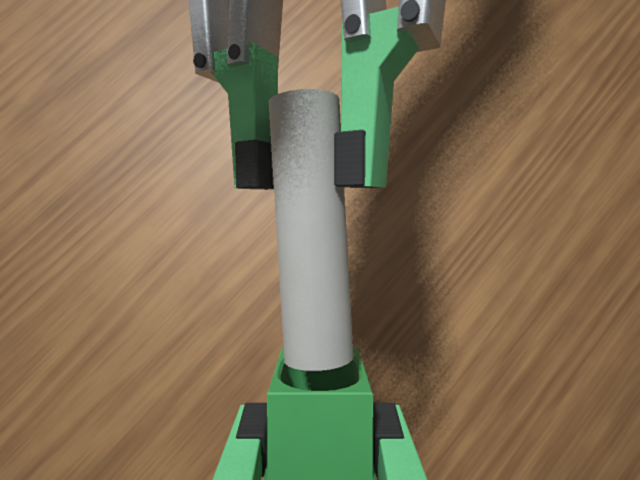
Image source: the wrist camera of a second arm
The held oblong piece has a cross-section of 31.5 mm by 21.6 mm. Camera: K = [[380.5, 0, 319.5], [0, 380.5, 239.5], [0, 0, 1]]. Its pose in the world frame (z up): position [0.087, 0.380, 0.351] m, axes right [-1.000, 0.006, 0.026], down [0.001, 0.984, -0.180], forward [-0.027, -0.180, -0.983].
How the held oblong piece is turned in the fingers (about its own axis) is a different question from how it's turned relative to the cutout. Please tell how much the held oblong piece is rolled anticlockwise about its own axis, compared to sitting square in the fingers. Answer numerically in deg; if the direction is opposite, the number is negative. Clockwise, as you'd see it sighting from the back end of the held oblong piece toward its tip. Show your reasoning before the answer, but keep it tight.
Across its tip, its midline runs from [286, 353] to [352, 350]
Square in the fingers, that would run from [291, 348] to [349, 355]
So it's rolled about 26° anticlockwise
Final answer: 26
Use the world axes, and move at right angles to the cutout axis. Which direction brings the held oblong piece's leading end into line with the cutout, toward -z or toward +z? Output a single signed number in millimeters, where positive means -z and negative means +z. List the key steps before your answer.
Move to the right ≈ 0.2 mm, along [-1.00, 0.01, 0.03]
Move further from the camera ≈ 5.8 mm, along [-0.03, -0.21, -0.98]
z: 0.2 × 0.03 + 5.8 × -0.98 = -5.7 mm
Final answer: 5.7
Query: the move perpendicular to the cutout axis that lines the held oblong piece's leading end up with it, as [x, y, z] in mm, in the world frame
[-0.4, -1.3, -5.7]
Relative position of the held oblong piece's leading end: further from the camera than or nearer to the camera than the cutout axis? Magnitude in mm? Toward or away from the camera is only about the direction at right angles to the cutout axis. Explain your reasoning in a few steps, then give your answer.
Tip at [319, 352], cutout at [319, 367]
Gap along the axis ≈ 7.2 mm
Pushed straight in, it lands at [319, 373]
Its miss has a component of 6.6 px nearer to the camera
Scale that way ≈ 1.13 px/mm
Offset = 6.6 / 1.13 = 5.8 mm
Final answer: Nearer, 5.8 mm
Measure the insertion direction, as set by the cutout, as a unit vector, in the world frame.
[0.00, 0.98, -0.21]
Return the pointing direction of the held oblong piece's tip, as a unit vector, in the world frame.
[-0.06, 0.98, -0.21]
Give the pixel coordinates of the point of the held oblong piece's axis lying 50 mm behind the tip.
[310, 198]
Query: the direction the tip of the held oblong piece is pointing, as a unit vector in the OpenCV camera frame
[0.06, 1.00, 0.04]
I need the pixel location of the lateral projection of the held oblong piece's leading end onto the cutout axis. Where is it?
[319, 346]
